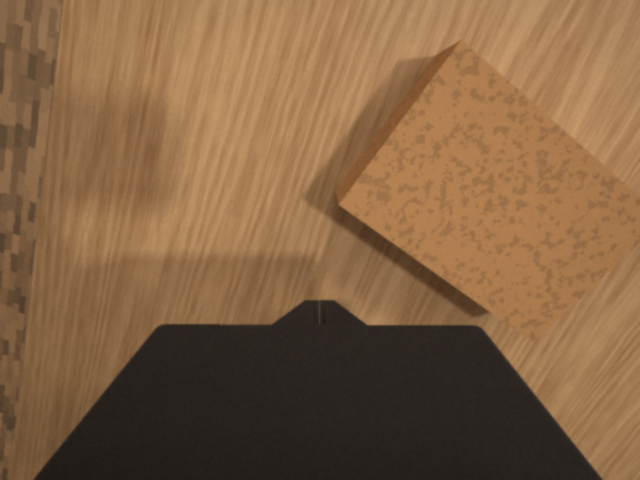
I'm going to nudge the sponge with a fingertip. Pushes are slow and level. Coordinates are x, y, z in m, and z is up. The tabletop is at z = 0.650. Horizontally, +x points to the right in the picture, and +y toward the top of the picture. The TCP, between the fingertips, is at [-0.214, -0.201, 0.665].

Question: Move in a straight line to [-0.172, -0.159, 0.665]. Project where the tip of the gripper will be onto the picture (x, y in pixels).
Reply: [433, 204]

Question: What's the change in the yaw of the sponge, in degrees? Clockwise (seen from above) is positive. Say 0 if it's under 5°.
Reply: 13
